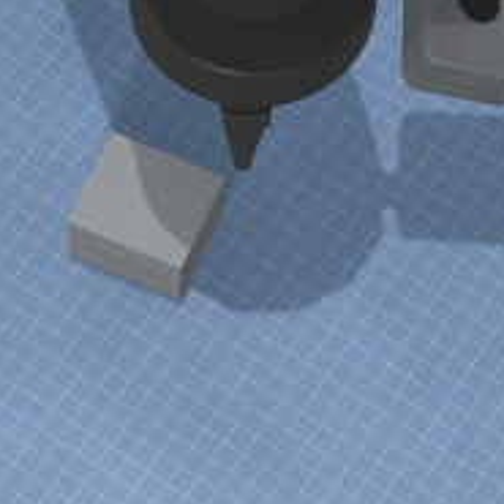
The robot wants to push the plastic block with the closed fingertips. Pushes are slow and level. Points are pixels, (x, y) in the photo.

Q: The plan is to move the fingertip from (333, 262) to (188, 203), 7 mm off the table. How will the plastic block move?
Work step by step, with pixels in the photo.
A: In the photo, it goes mostly left.
The center of mass is at (146, 216). Projected to the push's height, it's at (146, 227).
The push's line passes above the center of mass.
Pushing left, above the center of mass, turns it counterclockwise.
Answer: It slides, and turns counterclockwise by about 25° (seen from above).
